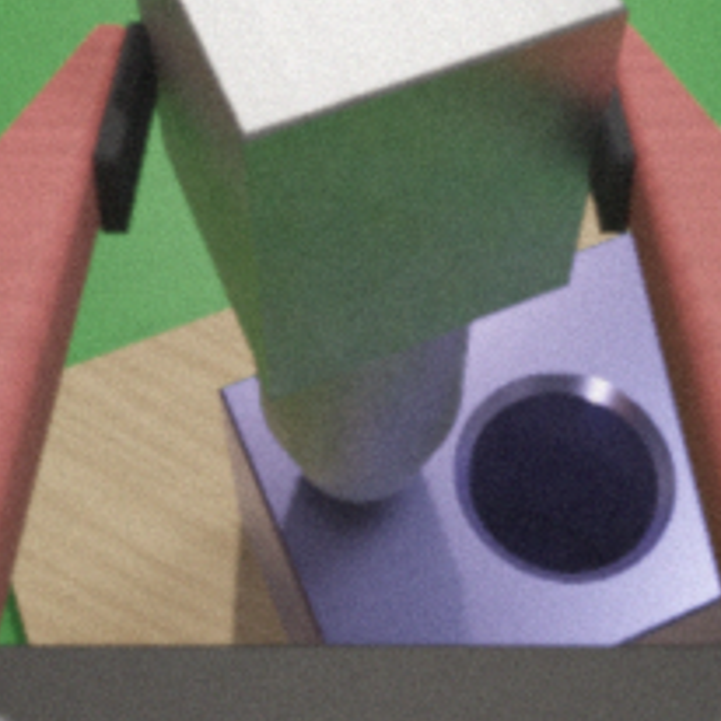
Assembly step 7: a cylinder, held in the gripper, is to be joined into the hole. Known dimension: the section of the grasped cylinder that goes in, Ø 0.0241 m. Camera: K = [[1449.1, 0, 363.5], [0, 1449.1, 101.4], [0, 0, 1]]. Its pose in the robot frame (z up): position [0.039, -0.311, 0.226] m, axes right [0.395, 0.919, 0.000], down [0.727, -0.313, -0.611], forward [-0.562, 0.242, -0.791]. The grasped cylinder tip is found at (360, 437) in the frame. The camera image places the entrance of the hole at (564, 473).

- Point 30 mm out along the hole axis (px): (594, 362)

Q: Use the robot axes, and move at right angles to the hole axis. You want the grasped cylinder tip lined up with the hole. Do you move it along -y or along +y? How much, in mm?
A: 23.0 mm +y
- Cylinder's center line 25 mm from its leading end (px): (360, 341)
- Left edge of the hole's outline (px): (469, 458)

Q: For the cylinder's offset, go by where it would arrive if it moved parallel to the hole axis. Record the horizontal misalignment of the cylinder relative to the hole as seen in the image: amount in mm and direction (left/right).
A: 26.0 mm left

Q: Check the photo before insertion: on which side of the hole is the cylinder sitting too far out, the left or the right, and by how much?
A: The left, 26.0 mm
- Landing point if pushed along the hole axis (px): (360, 456)
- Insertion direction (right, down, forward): [0.00, 0.61, 0.79]
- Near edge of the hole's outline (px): (556, 566)
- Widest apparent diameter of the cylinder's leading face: 134 px
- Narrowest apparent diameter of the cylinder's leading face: 124 px
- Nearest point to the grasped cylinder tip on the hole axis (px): (569, 453)

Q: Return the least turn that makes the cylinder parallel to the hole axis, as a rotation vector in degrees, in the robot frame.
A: [0, 0, 0]

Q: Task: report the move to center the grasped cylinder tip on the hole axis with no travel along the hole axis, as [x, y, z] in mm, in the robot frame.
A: [12.3, 23.0, 0.0]

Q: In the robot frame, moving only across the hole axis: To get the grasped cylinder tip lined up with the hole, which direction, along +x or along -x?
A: +x
